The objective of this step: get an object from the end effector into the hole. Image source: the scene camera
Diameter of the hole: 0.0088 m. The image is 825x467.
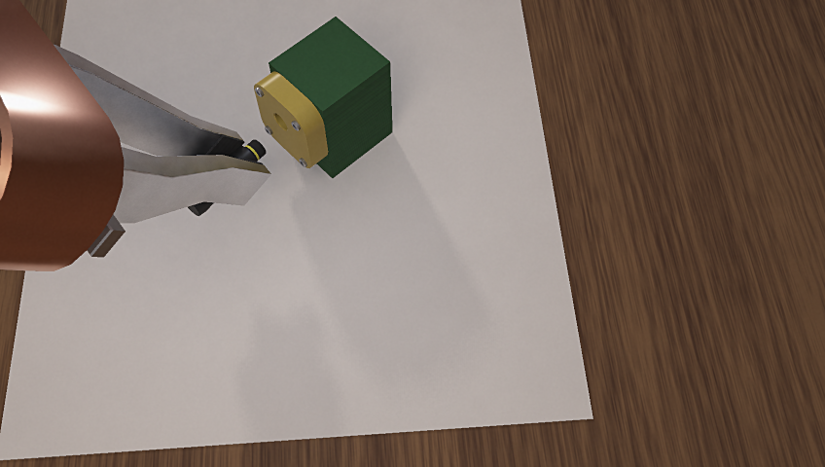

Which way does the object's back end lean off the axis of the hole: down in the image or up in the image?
down
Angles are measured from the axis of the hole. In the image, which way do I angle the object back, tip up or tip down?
Tip down
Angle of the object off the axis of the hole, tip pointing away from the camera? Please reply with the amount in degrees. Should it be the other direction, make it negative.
+3.1
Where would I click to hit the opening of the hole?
(280,122)
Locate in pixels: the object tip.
(259,146)
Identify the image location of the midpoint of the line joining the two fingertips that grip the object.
(240,168)
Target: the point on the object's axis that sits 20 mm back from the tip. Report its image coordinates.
(226,175)
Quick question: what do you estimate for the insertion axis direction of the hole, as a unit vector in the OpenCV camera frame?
[0.73, -0.60, 0.33]
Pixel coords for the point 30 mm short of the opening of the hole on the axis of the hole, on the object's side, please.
(226,161)
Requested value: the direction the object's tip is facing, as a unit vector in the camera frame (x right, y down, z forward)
[0.66, -0.66, 0.37]
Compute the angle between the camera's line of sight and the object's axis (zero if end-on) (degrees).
71.7 degrees
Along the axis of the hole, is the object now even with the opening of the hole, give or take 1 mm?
no
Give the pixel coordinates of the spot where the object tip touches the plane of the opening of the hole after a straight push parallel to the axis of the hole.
(285,127)
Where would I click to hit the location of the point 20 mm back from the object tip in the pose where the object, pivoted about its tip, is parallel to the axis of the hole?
(223,173)
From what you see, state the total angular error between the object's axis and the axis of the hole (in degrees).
5.5 degrees
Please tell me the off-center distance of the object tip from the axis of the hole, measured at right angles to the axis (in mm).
3.7 mm
